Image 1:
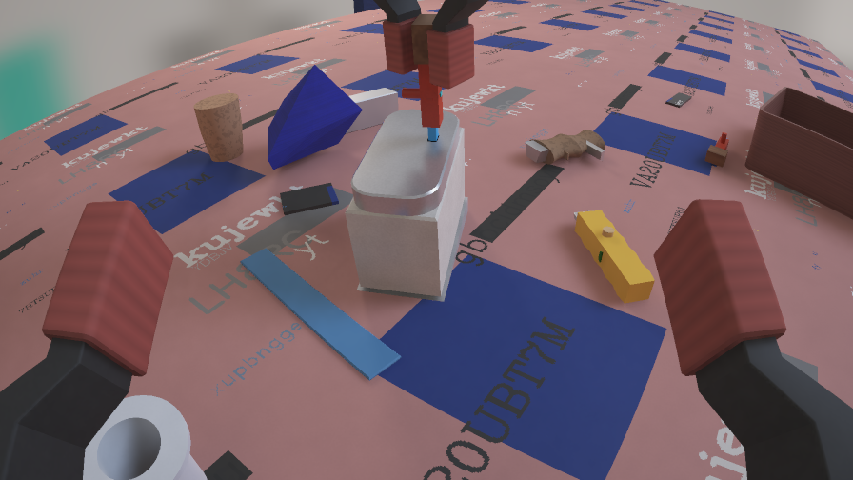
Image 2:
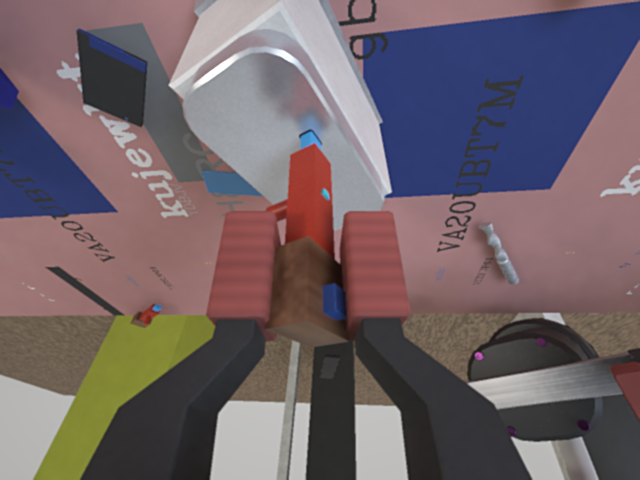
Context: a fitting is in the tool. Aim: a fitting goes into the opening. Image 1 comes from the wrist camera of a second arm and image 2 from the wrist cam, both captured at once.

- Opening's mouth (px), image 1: (433, 138)
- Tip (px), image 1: (433, 137)
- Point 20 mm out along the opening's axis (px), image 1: (431, 95)
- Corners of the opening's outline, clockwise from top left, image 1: (430, 134), (439, 134), (436, 141), (427, 141)
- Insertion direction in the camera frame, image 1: [0.05, 0.74, 0.67]
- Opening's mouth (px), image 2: (310, 140)
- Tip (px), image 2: (311, 140)
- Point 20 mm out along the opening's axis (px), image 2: (310, 197)
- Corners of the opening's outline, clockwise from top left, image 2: (298, 135), (311, 129), (322, 144), (310, 150)
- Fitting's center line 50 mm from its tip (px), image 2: (309, 326)
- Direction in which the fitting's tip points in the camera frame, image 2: [-0.01, -0.84, 0.54]
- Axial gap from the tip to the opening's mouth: 0 mm
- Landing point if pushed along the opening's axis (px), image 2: (311, 140)
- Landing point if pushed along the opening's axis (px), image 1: (433, 138)
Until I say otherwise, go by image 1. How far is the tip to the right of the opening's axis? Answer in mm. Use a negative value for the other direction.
0
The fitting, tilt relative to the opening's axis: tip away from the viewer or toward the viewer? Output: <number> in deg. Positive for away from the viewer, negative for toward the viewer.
0
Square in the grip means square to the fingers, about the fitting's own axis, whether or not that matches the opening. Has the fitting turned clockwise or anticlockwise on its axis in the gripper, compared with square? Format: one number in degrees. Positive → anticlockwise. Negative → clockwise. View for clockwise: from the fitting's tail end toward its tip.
31
